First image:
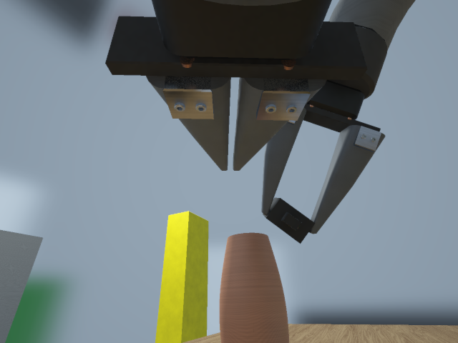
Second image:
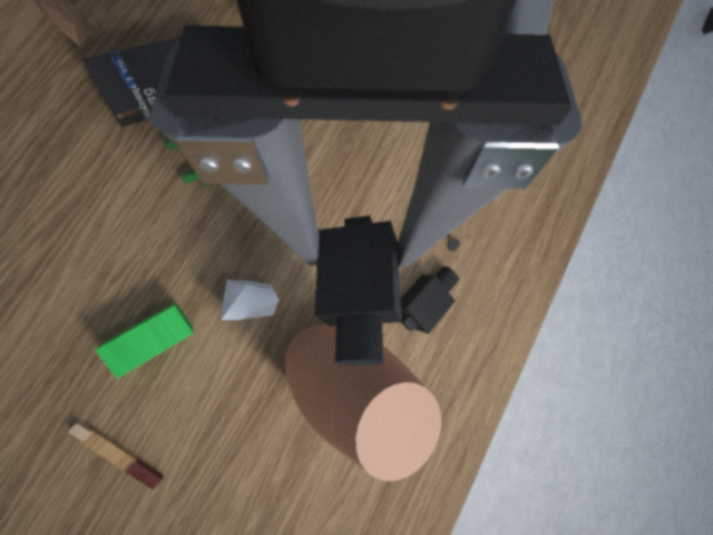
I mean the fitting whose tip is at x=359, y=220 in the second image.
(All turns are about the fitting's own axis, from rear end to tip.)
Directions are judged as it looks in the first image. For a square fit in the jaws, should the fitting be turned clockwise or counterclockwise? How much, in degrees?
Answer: Counterclockwise, 15 deg
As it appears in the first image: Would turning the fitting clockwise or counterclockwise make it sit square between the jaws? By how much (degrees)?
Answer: Counterclockwise, 15 deg
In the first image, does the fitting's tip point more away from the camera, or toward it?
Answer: Toward
